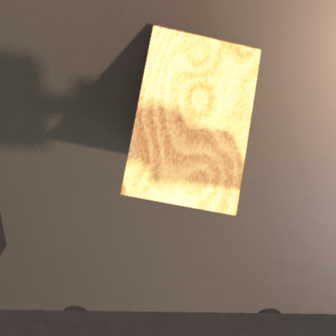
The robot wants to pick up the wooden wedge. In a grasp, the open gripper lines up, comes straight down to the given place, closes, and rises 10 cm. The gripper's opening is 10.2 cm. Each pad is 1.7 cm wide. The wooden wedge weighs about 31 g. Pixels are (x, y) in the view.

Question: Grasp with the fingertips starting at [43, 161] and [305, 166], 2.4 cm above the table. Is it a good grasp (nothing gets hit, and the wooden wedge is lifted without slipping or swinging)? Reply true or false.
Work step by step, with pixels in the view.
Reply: Way in: clear.
The fingers overlap it by 1.6 cm from their tips.
Width at the pads: 4.5 cm
Once gripped, the pads press on it about 5° from head-on.
Weight: about 31 g
Center of mass: [188, 131], 1.2 cm horizontally from the middle of where it's gripped
The pads can hold that.
Answer: true
